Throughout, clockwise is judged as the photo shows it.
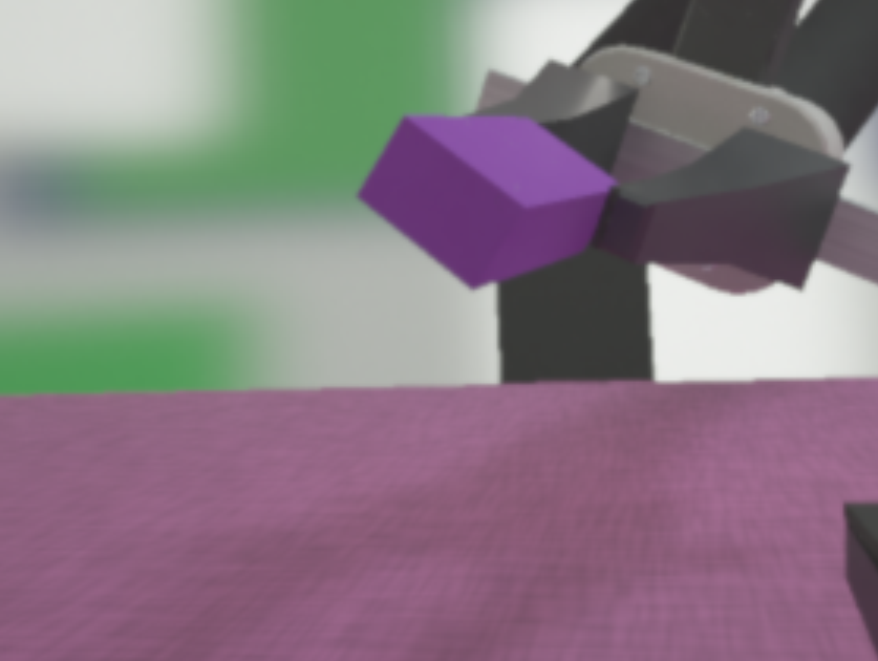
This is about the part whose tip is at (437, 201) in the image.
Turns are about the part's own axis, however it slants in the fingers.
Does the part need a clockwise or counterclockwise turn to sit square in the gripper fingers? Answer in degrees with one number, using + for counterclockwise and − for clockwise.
14
